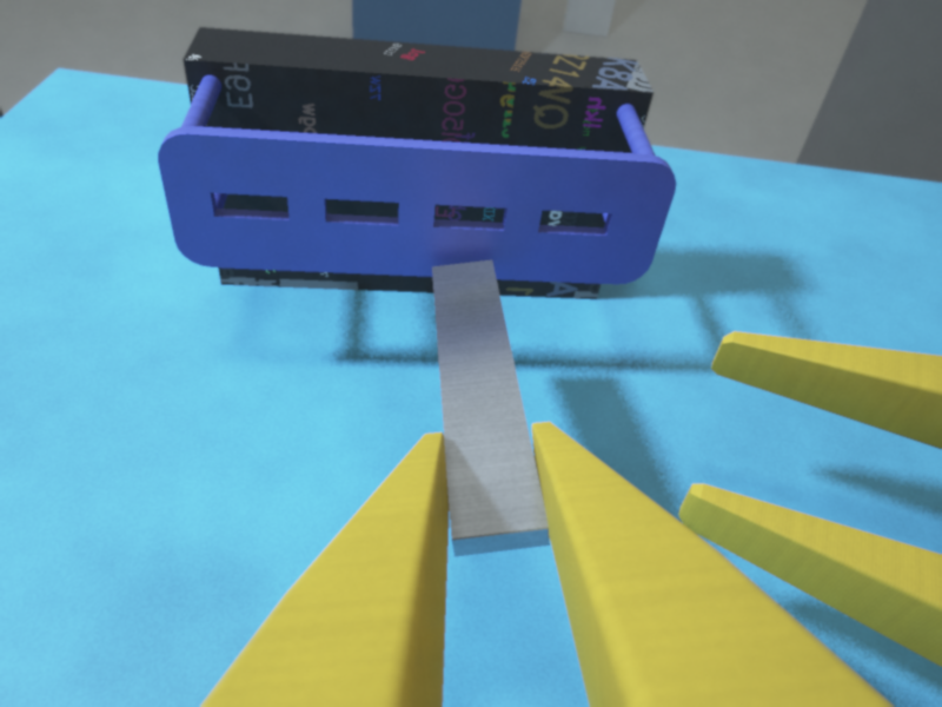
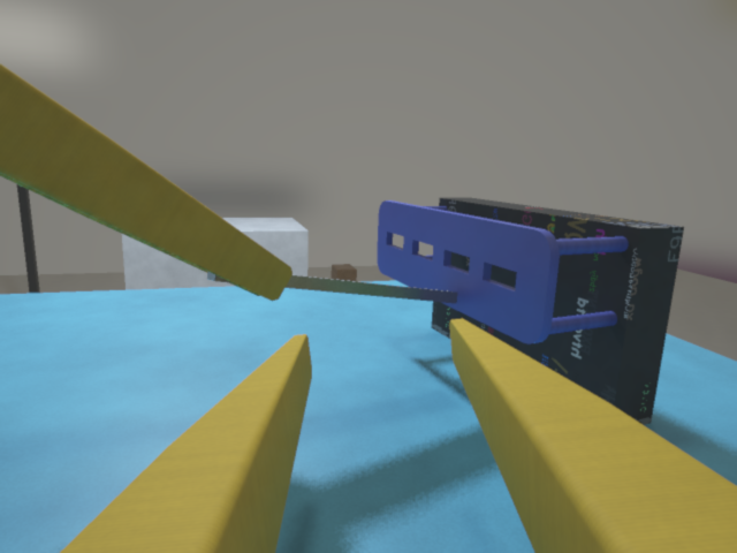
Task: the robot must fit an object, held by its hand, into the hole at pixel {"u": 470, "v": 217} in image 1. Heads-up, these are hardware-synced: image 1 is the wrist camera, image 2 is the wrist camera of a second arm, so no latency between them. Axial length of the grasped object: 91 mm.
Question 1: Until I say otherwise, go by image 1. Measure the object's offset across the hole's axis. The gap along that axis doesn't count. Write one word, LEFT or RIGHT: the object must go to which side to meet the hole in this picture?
RIGHT
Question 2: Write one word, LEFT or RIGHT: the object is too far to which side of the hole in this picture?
LEFT
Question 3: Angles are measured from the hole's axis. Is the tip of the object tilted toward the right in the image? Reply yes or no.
no
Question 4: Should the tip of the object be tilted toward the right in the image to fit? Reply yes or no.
yes
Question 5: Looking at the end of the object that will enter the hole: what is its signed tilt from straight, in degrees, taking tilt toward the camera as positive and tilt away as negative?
-9°
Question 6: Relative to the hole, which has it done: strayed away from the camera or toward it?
away
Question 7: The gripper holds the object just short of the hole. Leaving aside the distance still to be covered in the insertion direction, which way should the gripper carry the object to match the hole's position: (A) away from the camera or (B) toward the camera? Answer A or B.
B
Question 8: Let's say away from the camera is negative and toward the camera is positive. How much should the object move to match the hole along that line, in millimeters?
+13.8 mm
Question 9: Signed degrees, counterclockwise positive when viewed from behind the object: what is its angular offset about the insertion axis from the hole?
+10
